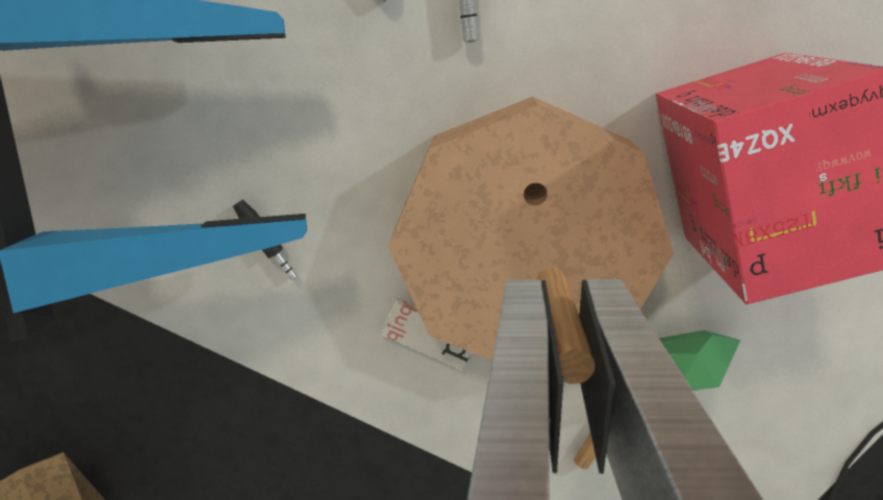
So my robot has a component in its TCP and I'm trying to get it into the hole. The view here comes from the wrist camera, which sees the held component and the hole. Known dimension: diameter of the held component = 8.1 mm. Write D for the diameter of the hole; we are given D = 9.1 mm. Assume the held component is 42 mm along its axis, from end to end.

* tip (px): x=551, y=282
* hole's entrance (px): x=535, y=194
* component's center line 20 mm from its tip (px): x=560, y=316
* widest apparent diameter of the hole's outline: 24 px
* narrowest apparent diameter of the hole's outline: 23 px
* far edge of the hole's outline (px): x=538, y=205
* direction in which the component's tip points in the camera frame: [0.05, -0.36, 0.93]
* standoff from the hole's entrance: 78.3 mm
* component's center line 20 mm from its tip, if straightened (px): x=560, y=316
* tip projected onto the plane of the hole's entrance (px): x=528, y=198
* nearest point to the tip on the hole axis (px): x=560, y=276
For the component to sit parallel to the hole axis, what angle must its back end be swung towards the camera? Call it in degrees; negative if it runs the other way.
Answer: 0
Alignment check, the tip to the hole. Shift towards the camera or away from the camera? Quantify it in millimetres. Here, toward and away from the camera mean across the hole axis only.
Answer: 0.9 mm towards
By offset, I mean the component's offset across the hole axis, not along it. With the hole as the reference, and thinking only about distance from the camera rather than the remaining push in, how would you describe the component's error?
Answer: Further from the camera than the target
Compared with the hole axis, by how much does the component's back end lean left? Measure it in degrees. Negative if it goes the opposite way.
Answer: 0
